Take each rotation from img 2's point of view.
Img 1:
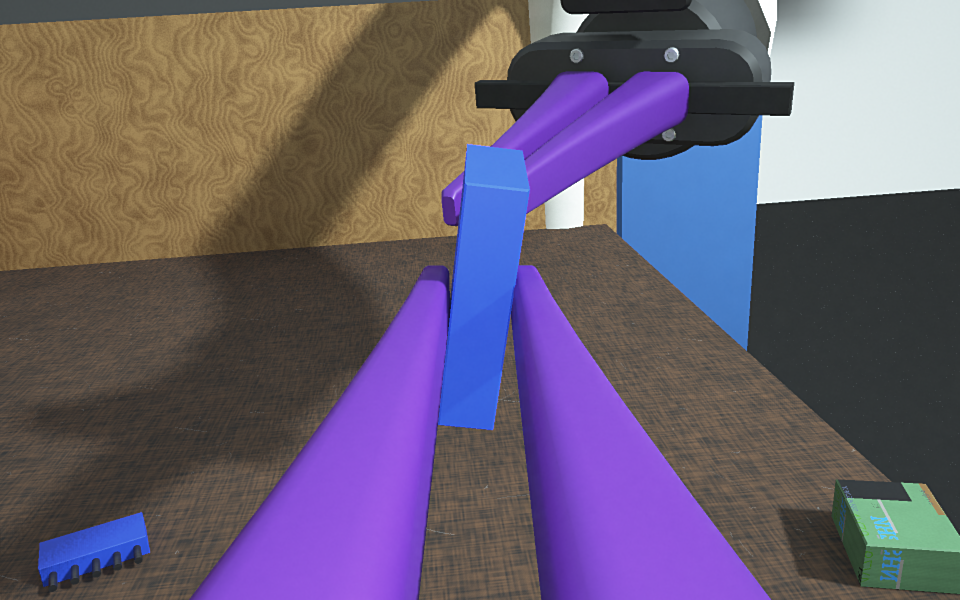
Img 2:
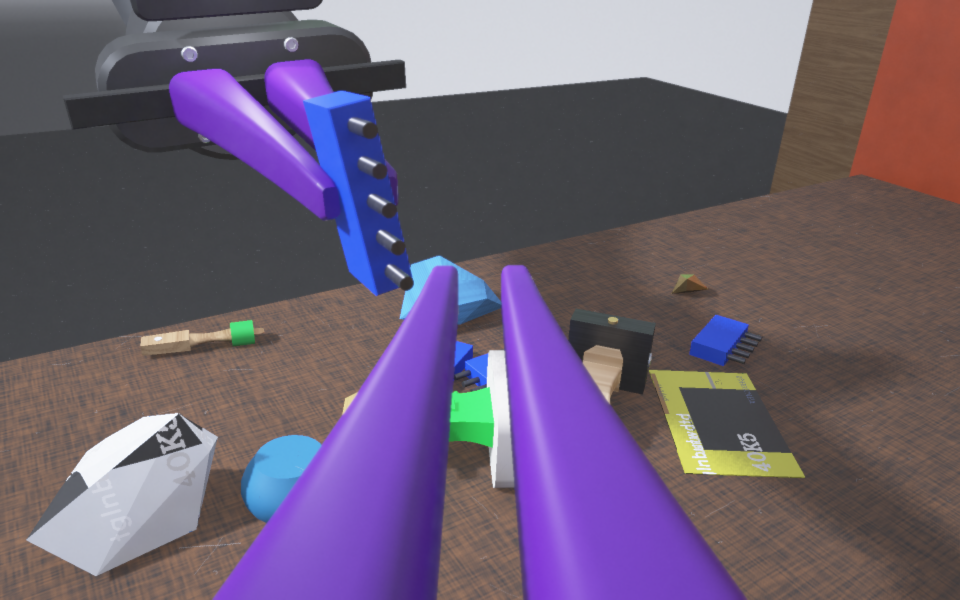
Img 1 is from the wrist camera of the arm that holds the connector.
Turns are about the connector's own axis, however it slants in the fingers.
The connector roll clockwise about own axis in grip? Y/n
No

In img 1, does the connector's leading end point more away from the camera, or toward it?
Away
